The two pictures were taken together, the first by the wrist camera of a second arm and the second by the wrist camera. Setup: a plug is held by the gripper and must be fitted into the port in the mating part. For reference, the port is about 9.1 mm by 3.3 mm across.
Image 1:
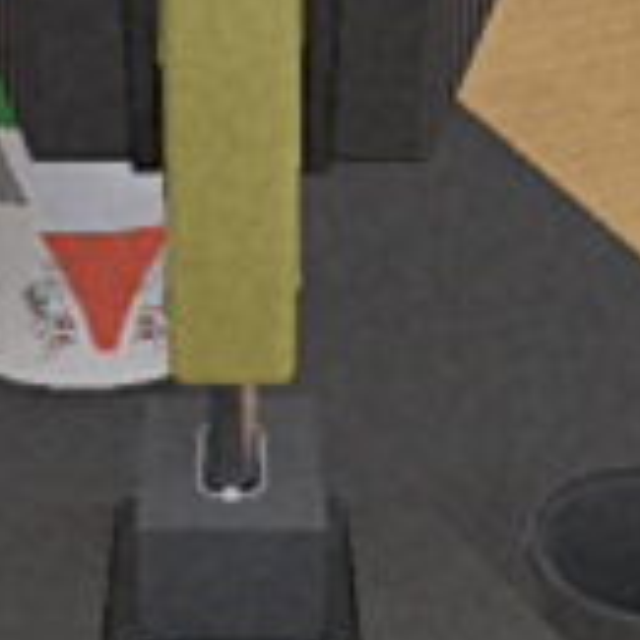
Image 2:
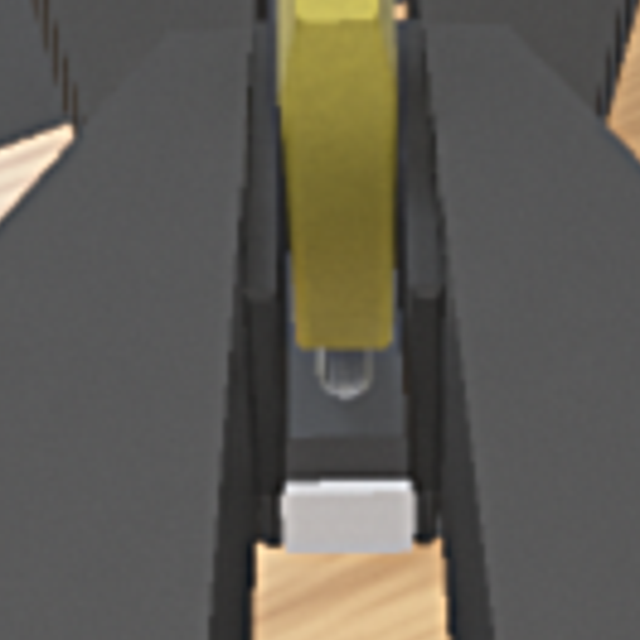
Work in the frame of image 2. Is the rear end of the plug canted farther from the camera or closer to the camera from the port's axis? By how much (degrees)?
0°
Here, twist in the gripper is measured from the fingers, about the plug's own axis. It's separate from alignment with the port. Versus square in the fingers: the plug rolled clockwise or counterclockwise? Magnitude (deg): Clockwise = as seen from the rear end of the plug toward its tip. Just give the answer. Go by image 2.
0°
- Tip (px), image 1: (230, 456)
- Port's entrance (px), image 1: (231, 458)
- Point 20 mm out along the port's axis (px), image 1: (231, 122)
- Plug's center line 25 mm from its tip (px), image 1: (231, 25)
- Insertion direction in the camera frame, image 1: [0.00, 0.83, 0.55]
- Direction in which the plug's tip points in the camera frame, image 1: [0.00, 0.83, 0.55]
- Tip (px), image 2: (344, 337)
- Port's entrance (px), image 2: (344, 339)
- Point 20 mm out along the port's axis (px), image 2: (341, 196)
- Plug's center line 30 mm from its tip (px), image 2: (339, 108)
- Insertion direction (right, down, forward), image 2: [0.02, 0.54, 0.84]
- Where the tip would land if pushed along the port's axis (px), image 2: (344, 338)
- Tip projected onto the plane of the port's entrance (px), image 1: (230, 459)
